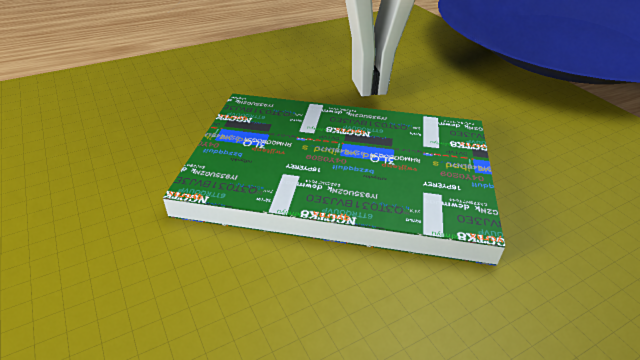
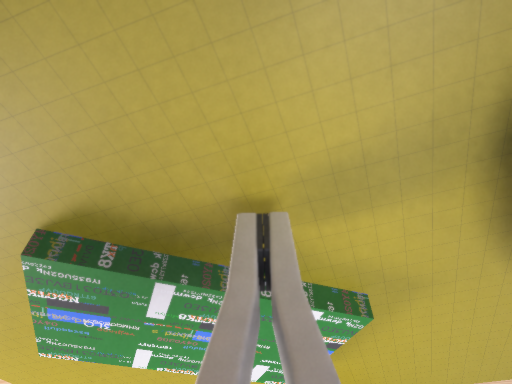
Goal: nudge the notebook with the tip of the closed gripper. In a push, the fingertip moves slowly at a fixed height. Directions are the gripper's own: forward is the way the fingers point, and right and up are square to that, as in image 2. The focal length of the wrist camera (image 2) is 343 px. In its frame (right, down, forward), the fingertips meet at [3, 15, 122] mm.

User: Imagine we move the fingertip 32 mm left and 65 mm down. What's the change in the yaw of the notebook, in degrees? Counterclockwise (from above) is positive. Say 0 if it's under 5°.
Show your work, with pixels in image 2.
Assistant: The push goes from [263, 235] to [202, 323].
In image 2, it goes mostly down.
The center of mass is at [195, 326]. Projected to the push's height, it's at [194, 331].
The push's line passes through the center of mass.
Pushing down, through the center of mass, slides it with almost no turn.
Answer: 0

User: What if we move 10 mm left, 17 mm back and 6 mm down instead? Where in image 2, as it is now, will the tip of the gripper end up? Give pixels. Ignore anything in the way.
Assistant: [233, 287]

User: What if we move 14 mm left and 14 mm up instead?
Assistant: [218, 209]

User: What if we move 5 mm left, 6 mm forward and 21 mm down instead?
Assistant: [251, 256]

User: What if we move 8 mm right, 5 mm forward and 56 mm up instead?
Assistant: [287, 77]

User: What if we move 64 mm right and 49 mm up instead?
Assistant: [510, 103]
